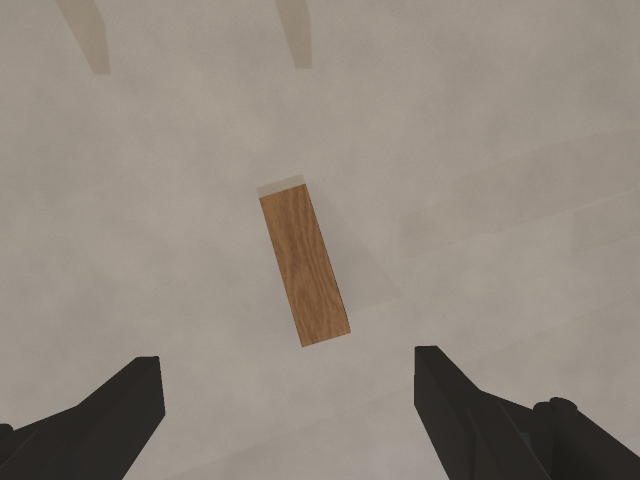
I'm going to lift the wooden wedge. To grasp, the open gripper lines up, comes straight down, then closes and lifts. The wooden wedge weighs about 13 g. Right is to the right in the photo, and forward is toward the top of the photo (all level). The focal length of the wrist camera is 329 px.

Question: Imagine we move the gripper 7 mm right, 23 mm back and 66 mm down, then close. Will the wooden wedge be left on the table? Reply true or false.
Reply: true

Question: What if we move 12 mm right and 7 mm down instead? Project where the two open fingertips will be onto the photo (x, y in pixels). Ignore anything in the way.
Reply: (208, 373) and (442, 364)
